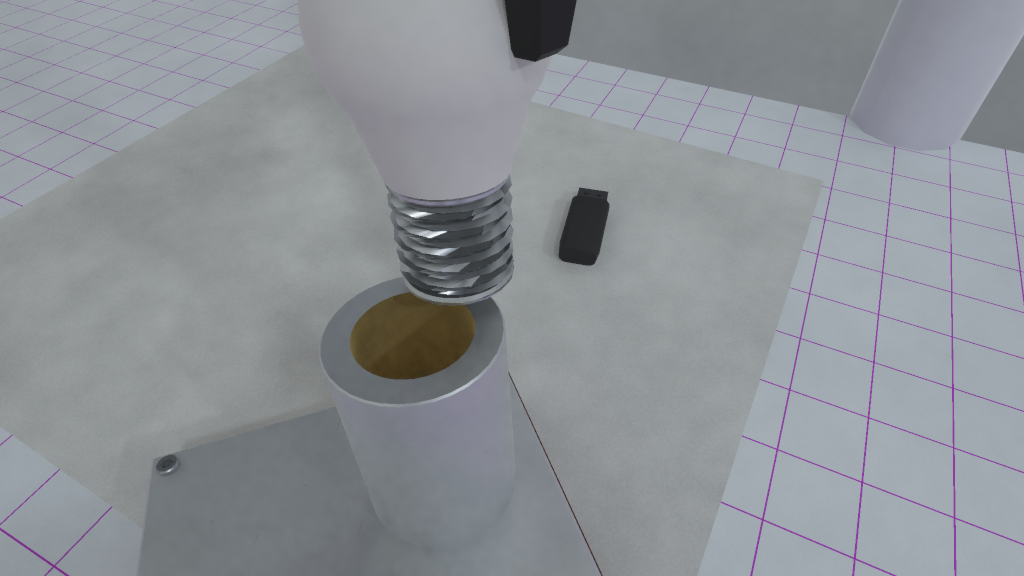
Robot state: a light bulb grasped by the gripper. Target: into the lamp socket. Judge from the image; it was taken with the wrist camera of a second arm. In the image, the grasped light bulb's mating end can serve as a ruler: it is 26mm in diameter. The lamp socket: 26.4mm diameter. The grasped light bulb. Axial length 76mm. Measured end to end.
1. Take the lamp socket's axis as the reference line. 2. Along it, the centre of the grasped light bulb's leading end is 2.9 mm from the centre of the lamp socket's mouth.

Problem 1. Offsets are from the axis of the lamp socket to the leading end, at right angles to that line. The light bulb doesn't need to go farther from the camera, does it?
No, it doesn't.
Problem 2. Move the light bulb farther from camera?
No
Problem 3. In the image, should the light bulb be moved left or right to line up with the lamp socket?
Left
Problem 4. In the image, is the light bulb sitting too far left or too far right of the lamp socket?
Right
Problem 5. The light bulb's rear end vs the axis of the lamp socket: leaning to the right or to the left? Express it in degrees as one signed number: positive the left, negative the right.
-1.3
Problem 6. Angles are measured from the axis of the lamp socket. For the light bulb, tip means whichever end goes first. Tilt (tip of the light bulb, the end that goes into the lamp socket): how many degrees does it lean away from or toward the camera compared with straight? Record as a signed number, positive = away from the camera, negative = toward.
-3.3°
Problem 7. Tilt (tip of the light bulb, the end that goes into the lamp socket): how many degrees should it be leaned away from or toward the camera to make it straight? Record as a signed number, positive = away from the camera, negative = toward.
3.3°
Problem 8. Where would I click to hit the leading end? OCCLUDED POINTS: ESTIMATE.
(458, 273)
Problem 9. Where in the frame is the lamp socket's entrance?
(412, 331)
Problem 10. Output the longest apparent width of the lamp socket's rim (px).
127
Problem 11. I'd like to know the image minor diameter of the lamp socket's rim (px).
86
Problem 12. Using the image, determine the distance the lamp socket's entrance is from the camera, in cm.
12.9 cm
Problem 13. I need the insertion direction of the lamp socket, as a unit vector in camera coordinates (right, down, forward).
[0.05, 0.76, 0.65]
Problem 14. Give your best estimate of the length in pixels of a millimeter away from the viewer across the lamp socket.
3.3
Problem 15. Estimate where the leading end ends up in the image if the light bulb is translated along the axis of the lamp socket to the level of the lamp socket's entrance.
(460, 283)
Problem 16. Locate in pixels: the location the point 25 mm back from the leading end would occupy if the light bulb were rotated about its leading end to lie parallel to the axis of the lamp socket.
(445, 176)
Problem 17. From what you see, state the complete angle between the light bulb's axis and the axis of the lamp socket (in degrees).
3.5
